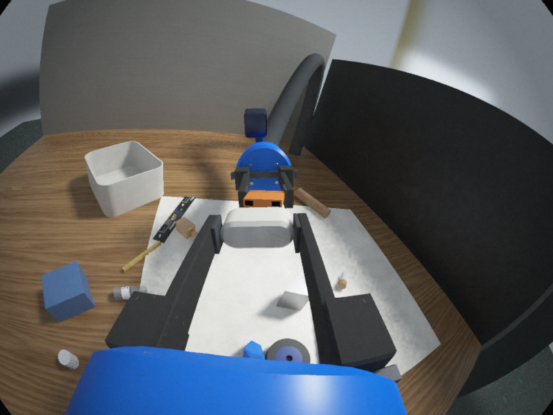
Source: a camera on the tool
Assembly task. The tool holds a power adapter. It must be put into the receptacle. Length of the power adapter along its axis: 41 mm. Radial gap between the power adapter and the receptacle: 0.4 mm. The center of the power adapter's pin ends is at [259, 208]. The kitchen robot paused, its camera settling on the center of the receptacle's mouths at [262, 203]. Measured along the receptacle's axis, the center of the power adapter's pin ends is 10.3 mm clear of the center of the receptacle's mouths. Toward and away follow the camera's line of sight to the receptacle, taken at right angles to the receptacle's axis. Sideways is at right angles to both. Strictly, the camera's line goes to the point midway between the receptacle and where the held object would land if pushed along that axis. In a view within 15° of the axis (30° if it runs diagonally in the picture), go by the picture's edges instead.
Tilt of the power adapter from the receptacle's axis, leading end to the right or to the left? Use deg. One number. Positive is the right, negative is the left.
-8
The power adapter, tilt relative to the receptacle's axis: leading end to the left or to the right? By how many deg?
left, 8°
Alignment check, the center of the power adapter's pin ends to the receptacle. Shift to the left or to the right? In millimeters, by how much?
left, 0.1 mm
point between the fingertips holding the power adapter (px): [257, 226]
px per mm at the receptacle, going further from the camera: 1.1
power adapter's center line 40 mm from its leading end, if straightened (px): [246, 235]
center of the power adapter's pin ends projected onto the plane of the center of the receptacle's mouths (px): [262, 204]
